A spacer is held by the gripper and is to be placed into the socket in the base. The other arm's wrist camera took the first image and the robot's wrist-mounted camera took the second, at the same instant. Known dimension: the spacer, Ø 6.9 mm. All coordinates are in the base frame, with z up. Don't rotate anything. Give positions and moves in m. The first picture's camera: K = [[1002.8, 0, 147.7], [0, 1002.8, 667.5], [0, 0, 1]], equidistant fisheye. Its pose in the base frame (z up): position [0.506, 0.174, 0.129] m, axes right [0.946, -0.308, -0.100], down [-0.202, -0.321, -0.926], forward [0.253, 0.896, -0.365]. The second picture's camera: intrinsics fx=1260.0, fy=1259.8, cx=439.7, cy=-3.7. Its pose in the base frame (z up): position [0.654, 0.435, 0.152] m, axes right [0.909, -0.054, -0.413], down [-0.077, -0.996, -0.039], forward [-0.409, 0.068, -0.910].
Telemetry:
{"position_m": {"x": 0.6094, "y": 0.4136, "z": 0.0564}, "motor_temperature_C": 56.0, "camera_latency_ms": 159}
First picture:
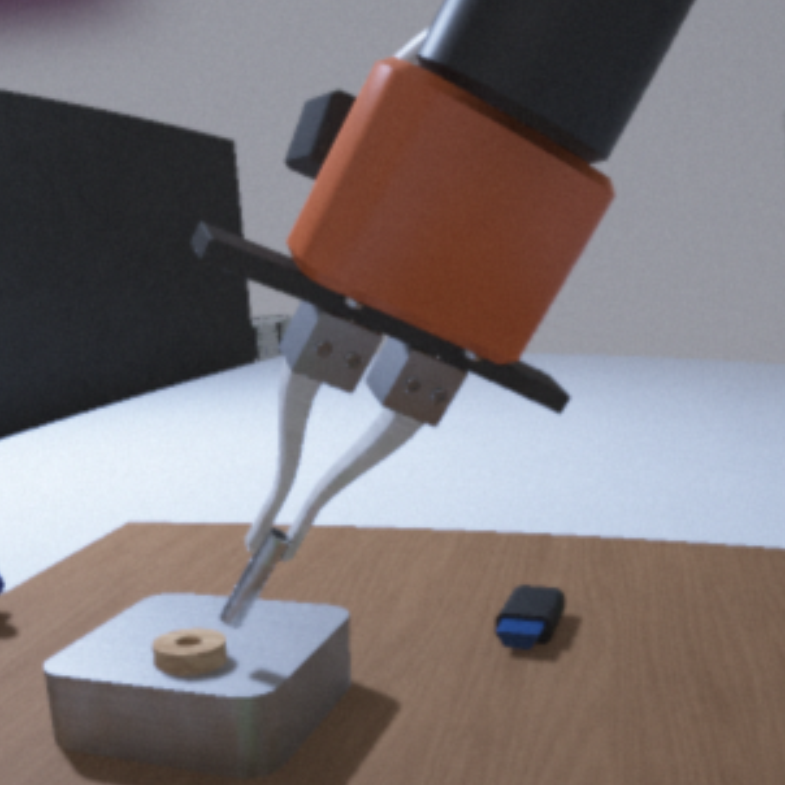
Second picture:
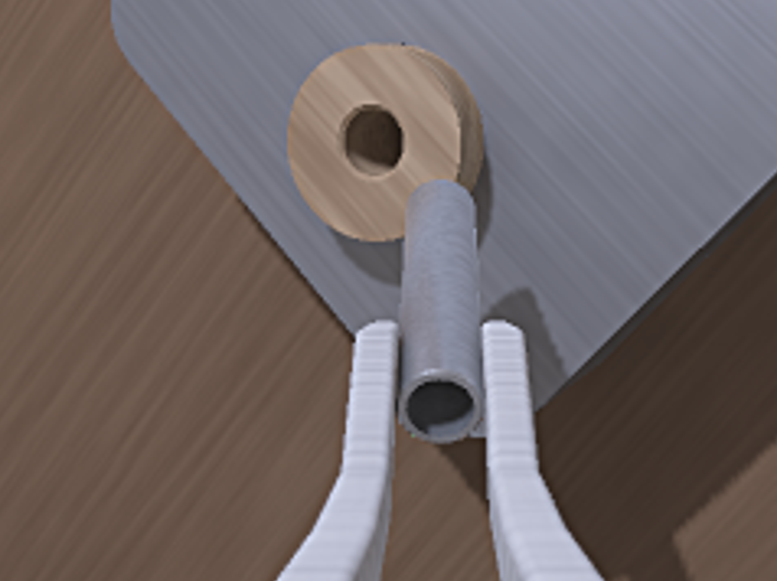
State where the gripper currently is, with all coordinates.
{"x": 0.6094, "y": 0.4136, "z": 0.0564}

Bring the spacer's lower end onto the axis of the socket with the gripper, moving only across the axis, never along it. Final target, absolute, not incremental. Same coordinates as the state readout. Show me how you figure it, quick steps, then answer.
Now at {"x": 0.6094, "y": 0.4136, "z": 0.0564}
Move by {"x": -0.0105, "y": 0.0067, "z": 0.0000}
x: 0.6094 - 0.0105 = 0.5989
y: 0.4136 + 0.0067 = 0.4203
z: 0.0564 + 0.0000 = 0.0564
=> {"x": 0.5989, "y": 0.4203, "z": 0.0564}

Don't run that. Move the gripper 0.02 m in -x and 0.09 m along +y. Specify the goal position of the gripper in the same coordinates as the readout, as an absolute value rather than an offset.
{"x": 0.5894, "y": 0.5036, "z": 0.0564}

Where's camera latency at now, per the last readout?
159 ms
